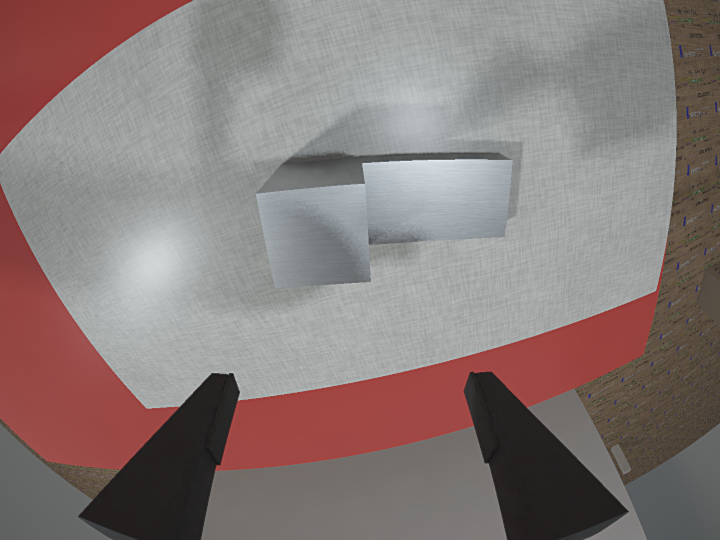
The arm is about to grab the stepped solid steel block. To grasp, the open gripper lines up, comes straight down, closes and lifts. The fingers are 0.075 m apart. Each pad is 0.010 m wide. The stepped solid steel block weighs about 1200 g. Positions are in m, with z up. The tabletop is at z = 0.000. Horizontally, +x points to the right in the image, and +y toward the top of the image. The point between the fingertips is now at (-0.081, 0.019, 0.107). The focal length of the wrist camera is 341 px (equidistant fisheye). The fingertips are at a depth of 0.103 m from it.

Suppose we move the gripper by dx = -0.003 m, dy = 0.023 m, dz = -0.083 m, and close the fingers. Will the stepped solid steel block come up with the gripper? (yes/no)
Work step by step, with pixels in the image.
Open fingertips: (268, 219) and (420, 219)
Their height above the table: 0.024 m
Way in: clear.
The fingers overlap it by 0.028 m from their tips.
Width at the pads: 0.043 m
Once gripped, the pads press on it head-on.
Weight: about 1200 g
Center of mass: (363, 209), 0.020 m horizontally from the middle of where it's gripped
The pads can hold that.
Answer: yes
